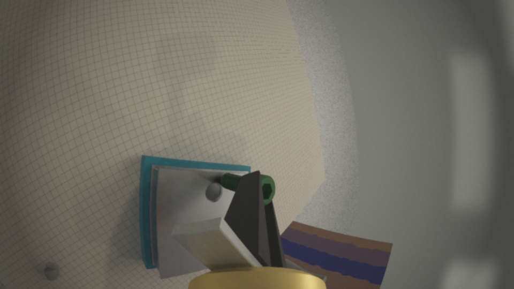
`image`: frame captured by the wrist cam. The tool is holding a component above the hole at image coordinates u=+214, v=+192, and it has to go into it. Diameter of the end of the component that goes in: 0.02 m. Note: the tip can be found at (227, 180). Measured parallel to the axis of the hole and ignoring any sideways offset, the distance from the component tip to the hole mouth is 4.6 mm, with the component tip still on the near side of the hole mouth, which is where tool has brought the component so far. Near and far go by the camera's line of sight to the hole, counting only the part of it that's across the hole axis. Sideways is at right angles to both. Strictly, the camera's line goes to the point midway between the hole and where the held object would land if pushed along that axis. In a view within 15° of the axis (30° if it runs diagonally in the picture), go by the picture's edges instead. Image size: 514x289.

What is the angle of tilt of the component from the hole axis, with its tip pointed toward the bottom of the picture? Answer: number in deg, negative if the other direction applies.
-0.6

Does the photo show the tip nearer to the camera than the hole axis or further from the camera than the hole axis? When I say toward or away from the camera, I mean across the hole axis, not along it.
further

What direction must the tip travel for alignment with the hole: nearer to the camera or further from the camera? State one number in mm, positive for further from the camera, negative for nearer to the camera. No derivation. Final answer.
-9.0

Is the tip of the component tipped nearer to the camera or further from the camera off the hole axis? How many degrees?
further, 2.0°

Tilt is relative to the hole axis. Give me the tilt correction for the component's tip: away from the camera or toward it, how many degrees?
Toward the camera, 2.0°
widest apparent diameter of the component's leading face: 15 px
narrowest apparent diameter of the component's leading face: 12 px
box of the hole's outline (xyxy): [206, 183, 221, 201]
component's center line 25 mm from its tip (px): (240, 184)
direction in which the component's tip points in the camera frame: [-0.69, -0.01, 0.72]
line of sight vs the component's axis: 36.4°
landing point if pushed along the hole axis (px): (224, 180)
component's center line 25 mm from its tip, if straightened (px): (240, 184)
